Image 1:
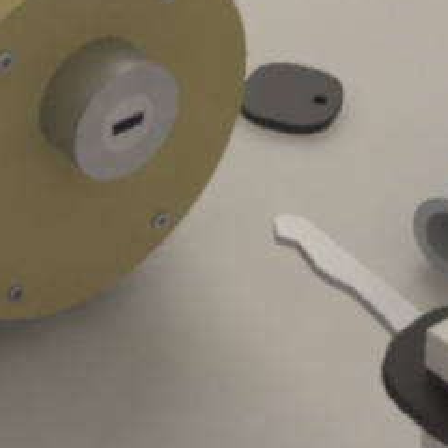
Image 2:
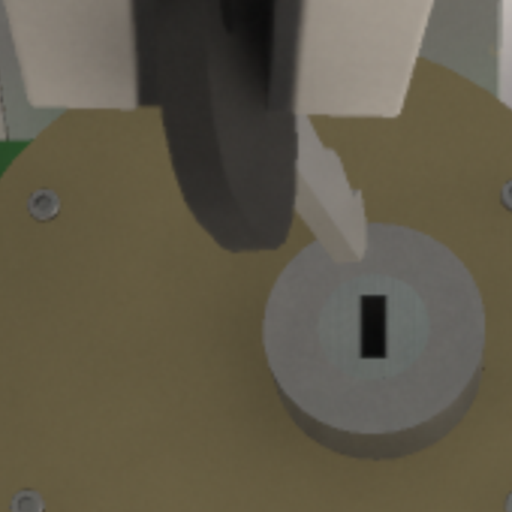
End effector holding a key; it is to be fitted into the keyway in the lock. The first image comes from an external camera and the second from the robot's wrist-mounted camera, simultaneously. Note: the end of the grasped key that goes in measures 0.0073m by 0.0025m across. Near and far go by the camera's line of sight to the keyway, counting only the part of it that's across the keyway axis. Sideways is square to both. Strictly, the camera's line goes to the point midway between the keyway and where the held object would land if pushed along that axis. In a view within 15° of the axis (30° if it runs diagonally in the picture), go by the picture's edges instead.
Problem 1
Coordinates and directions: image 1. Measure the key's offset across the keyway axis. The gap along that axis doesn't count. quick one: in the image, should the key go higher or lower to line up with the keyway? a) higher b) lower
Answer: b
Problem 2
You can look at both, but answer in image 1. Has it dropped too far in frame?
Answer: No
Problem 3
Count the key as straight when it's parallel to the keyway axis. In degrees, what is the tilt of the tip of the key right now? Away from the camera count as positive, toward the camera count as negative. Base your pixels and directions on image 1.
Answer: -9°
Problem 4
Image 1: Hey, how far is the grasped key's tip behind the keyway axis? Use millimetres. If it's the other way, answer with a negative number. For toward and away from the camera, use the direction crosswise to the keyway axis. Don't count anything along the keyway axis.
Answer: 2.9
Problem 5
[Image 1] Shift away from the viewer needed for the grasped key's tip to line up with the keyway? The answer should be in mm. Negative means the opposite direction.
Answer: -2.9
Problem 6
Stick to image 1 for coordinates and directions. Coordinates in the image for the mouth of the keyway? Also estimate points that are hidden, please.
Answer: (127, 123)
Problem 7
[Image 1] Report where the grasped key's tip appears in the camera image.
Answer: (278, 221)
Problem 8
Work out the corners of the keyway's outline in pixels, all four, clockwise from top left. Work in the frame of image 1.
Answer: (112, 124), (143, 110), (143, 122), (112, 137)
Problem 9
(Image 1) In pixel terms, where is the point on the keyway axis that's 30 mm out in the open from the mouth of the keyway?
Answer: (224, 199)
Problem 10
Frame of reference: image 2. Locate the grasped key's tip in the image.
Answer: (354, 234)
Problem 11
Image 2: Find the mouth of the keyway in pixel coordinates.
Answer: (373, 326)
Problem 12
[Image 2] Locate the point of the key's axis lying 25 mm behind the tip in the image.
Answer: (297, 149)
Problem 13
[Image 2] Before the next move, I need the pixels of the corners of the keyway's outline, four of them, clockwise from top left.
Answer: (360, 295), (386, 295), (386, 358), (360, 358)
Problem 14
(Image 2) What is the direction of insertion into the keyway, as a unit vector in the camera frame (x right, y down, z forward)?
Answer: [0.11, 0.25, 0.96]
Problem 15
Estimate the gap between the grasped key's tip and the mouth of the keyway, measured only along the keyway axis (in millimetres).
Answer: 40.6 mm
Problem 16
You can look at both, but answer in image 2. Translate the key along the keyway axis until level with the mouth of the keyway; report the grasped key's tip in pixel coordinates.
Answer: (370, 360)
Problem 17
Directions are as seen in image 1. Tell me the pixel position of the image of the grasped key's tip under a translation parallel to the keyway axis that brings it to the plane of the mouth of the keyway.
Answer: (144, 117)
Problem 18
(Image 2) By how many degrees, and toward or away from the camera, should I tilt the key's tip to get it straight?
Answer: 4 degrees, toward the camera.
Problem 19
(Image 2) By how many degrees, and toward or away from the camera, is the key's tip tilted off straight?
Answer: 4 degrees, away from the camera.
